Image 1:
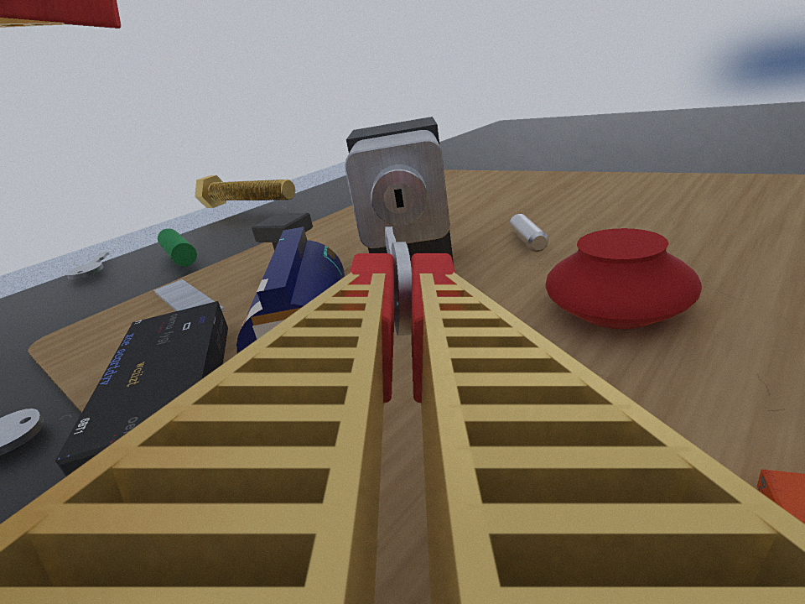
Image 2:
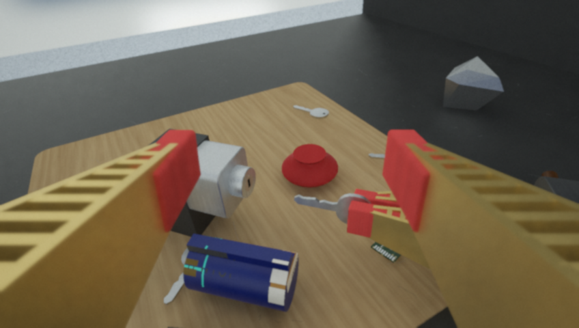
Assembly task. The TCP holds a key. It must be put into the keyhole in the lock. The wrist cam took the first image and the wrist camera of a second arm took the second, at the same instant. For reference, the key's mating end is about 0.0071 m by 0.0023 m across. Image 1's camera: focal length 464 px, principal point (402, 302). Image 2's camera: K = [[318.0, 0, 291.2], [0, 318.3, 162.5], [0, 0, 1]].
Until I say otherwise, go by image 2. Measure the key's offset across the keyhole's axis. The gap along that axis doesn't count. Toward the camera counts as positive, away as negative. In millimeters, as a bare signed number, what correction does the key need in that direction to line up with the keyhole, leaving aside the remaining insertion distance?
-1.8
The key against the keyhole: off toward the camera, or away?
toward the camera
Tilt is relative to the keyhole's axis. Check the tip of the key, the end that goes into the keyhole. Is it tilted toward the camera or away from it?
Toward the camera
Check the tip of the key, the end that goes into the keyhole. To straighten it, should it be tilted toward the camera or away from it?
Away from it
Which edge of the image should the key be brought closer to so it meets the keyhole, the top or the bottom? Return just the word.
top
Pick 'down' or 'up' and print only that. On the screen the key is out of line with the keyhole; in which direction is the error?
down
